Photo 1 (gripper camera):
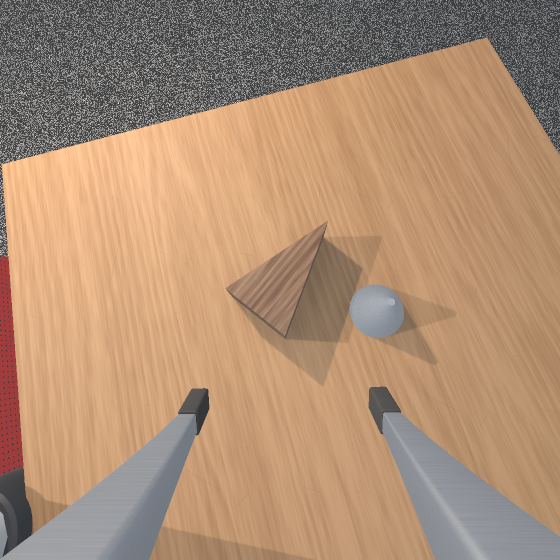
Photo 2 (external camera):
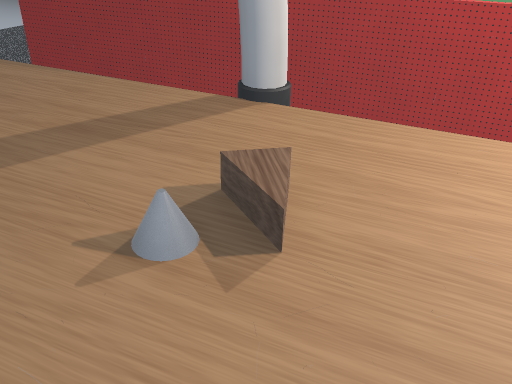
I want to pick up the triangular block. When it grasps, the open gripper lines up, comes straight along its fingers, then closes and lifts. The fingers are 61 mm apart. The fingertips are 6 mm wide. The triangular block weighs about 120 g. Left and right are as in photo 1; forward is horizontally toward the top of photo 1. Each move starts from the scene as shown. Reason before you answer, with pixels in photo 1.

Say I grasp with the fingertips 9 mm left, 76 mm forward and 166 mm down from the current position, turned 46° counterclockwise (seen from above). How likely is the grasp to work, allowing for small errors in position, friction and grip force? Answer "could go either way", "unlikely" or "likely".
Open fingertips: (255, 317) and (299, 272)
Their height above the table: 51 mm
Way in: clear.
Between the pads: nothing. They close 6 mm short of it.
Answer: unlikely

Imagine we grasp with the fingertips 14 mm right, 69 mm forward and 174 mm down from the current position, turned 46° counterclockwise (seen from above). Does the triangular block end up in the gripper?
Open fingertips: (280, 325) and (323, 281)
Their height above the table: 43 mm
Way in: a finger hits the triangular block at (281, 332).
Answer: No.

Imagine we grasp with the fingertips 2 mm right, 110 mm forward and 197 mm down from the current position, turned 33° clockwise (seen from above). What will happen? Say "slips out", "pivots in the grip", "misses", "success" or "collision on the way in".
Open fingertips: (265, 256) and (313, 284)
Their height above the table: 19 mm
Way in: clear.
The fingers overlap it by 29 mm from their tips.
Width at the pads: 46 mm
Once gripped, the pads press on it about 20° from head-on.
Weight: about 120 g
Center of mass: (280, 285)
The pads can hold that.
Answer: success

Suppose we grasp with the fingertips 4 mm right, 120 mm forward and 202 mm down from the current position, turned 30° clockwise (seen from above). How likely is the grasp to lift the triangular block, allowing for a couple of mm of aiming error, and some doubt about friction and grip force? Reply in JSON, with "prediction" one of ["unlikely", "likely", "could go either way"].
Open fingertips: (266, 249) and (315, 275)
Their height above the table: 15 mm
Way in: clear.
The fingers overlap it by 34 mm from their tips.
Width at the pads: 41 mm
Once gripped, the pads press on it about 20° from head-on.
Weight: about 120 g
Center of mass: (280, 285)
The pads can hold that.
Answer: {"prediction": "likely"}

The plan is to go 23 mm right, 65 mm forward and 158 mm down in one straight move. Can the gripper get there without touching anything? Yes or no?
Path of the gripper's tip: (288, 398) to (312, 304)
Height above the table: 216 mm to 58 mm
Nothing is in the way.
Answer: Yes
